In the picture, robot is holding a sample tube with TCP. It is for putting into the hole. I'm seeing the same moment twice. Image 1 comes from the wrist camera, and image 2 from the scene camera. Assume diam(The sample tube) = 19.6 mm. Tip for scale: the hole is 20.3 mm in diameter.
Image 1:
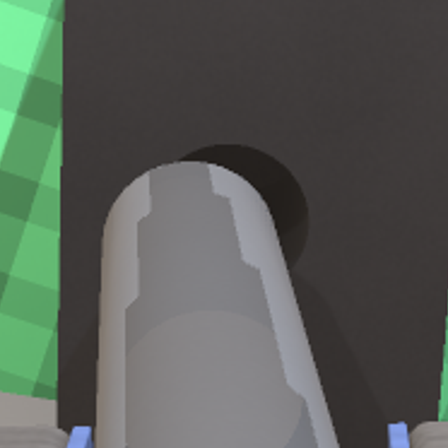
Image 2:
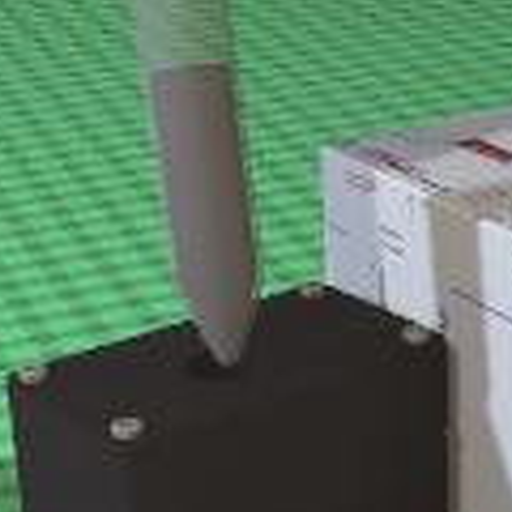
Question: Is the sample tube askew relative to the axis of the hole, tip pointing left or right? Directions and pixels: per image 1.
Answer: Left

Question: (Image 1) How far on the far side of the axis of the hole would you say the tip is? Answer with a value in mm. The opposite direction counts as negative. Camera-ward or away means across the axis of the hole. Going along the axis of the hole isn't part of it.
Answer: -2.5

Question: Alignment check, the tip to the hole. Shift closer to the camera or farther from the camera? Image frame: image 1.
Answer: Farther

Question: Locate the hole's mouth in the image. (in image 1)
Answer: (229, 221)

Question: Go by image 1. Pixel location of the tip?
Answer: (184, 200)

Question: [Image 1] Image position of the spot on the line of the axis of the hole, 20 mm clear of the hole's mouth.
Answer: (220, 272)

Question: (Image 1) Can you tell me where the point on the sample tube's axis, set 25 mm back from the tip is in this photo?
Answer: (192, 265)

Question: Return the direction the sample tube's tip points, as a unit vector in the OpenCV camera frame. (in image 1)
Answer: [-0.12, -0.29, 0.95]

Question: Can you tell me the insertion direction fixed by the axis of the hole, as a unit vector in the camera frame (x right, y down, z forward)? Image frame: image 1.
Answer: [-0.01, -0.28, 0.96]

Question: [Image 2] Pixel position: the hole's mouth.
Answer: (229, 364)

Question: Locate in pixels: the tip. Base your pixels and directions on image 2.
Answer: (229, 360)

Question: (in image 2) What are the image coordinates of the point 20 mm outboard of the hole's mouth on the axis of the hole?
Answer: (223, 277)

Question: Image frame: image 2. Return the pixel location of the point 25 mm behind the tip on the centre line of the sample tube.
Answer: (214, 247)

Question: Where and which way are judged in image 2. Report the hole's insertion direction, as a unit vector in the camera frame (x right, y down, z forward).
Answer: [0.04, 0.90, 0.43]

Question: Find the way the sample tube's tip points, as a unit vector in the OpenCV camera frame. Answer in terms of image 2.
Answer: [0.11, 0.93, 0.35]

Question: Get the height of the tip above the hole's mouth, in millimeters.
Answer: 3.5

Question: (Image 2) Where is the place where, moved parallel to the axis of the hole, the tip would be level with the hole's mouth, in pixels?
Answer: (230, 375)

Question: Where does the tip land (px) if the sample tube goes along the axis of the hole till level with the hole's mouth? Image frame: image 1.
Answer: (186, 193)

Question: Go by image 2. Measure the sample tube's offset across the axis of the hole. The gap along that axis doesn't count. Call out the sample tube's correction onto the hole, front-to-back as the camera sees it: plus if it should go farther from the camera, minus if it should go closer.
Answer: +6.5 mm

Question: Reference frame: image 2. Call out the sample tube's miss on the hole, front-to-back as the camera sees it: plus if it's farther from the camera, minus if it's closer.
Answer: -6.5 mm
